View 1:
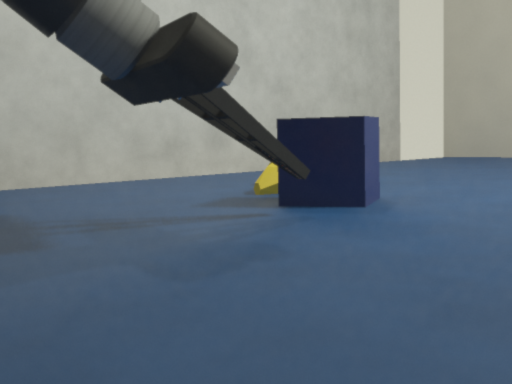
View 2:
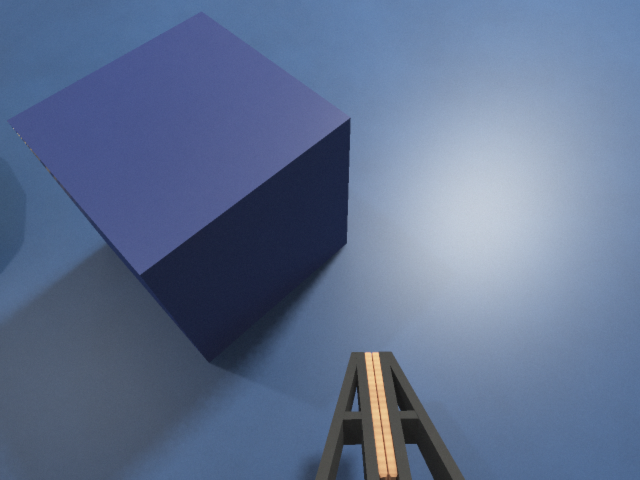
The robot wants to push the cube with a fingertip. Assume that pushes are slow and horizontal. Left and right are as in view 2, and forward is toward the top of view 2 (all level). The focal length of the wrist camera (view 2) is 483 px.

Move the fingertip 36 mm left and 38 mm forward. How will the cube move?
It slides along with almost no turn.

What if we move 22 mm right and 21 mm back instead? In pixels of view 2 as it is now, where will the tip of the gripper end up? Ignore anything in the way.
[466, 447]

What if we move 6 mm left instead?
[347, 362]

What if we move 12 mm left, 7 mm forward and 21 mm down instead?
[327, 358]
